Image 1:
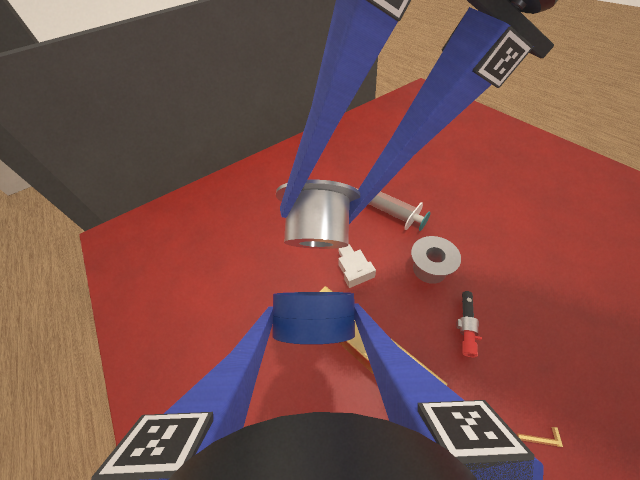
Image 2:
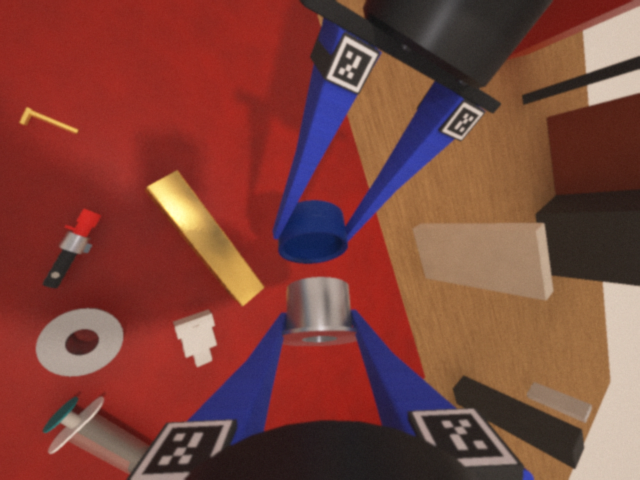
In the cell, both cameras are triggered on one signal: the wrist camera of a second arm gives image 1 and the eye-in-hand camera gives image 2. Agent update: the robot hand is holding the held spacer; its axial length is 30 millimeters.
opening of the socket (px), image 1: (313, 293)
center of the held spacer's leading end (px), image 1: (316, 244)
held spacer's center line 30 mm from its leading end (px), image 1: (318, 195)
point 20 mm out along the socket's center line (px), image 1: (313, 259)
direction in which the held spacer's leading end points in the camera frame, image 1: [-0.04, 0.99, -0.17]
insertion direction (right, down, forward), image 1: [0.01, 0.99, -0.14]
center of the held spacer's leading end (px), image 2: (317, 288)
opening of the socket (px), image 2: (313, 249)
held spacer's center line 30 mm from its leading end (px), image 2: (319, 338)
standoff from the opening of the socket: 28.9 mm
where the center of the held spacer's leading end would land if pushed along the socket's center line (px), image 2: (313, 246)
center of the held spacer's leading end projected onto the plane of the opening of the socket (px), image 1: (316, 293)
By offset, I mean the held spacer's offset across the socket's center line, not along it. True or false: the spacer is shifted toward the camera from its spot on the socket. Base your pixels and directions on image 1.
True
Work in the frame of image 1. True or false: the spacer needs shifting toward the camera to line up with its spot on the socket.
False
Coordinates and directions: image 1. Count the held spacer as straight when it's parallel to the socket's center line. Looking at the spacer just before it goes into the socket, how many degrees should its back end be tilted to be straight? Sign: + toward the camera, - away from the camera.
+2°
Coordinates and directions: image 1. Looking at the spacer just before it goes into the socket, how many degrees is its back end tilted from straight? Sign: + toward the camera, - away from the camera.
-2°
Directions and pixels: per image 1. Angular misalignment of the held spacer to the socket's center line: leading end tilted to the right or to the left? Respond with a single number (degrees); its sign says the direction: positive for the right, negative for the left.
-3
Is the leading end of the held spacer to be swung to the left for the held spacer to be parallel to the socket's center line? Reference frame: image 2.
yes
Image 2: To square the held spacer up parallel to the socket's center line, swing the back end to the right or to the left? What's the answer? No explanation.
right
